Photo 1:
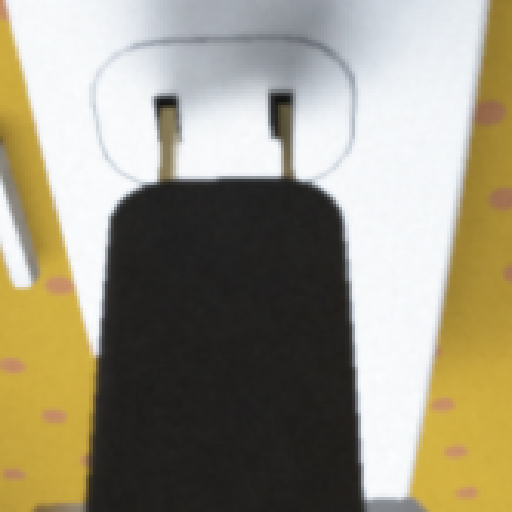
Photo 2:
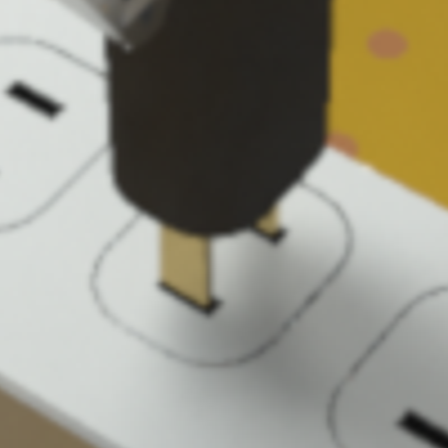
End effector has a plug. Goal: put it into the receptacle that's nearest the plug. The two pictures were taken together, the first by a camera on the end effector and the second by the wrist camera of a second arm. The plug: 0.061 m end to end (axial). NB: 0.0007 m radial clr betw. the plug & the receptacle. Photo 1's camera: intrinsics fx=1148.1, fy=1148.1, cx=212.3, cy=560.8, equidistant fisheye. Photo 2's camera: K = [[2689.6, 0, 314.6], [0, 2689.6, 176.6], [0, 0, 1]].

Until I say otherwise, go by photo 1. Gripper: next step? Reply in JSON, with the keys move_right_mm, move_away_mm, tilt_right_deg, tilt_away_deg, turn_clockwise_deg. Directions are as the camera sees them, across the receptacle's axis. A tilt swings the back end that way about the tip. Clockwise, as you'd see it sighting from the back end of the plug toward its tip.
{"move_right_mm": -0.4, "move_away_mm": 0.0, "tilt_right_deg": 0, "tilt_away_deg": 0, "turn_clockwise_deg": 0}
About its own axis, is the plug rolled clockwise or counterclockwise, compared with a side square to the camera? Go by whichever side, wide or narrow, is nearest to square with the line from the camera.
counterclockwise
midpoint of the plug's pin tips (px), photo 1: (228, 124)
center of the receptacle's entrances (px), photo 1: (224, 117)
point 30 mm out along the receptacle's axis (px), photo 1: (222, 328)
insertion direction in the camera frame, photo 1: [0.01, -0.90, 0.43]
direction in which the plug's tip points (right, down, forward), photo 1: [0.01, -0.90, 0.43]
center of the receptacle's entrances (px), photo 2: (223, 258)
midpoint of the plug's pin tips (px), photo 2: (220, 254)
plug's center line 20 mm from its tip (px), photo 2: (220, 137)
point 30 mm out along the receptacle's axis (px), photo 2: (222, 78)
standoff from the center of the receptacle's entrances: 1 mm
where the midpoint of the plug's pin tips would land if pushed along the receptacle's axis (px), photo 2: (220, 260)
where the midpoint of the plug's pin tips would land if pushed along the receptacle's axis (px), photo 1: (228, 117)
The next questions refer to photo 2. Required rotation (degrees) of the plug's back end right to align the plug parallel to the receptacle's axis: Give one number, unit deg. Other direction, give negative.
-0.1
